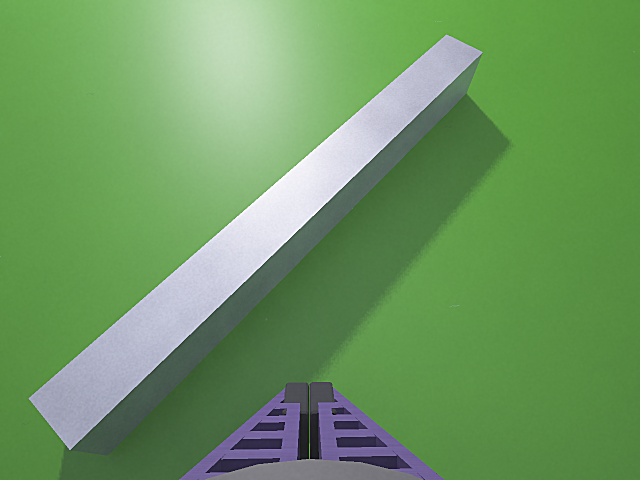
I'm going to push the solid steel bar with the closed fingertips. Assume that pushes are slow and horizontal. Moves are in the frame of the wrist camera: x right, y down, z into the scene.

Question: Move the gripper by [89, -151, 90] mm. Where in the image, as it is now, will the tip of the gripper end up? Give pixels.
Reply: [480, 54]

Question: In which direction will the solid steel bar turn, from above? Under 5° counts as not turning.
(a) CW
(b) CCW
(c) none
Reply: c
